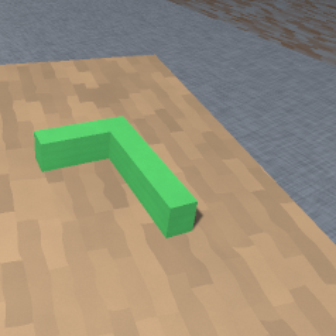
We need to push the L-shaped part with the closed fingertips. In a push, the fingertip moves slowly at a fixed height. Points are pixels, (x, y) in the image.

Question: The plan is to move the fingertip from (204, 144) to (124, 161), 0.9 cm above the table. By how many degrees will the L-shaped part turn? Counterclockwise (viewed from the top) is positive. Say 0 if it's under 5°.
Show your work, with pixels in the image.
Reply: In the image, it goes mostly left.
The center of mass is at (118, 161).
The push's line passes through the center of mass.
Pushing left, through the center of mass, slides it with almost no turn.
Answer: 0
